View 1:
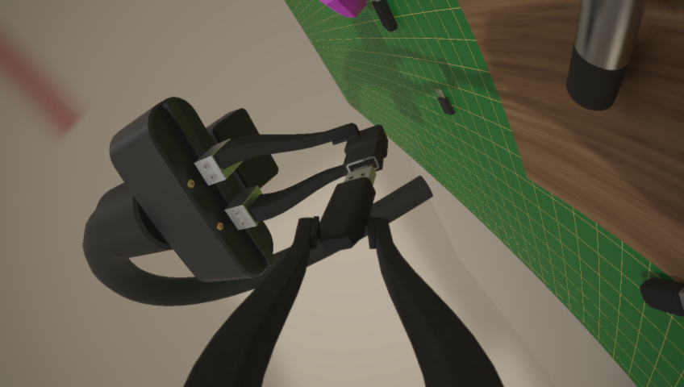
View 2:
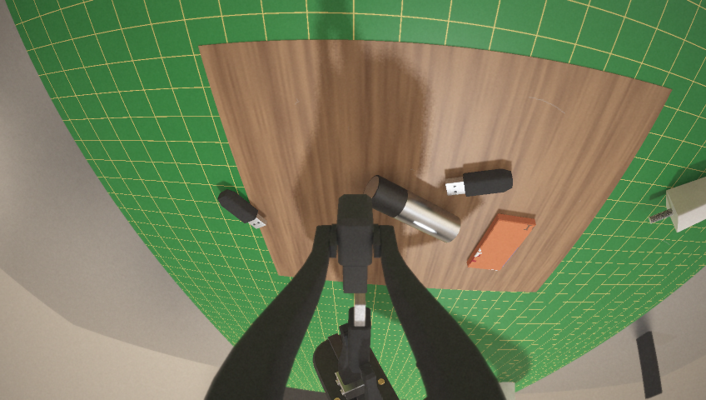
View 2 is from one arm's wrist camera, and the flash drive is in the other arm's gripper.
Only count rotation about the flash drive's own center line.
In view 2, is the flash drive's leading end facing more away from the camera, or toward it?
Toward

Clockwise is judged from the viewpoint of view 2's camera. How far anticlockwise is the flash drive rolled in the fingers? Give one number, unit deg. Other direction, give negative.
-26
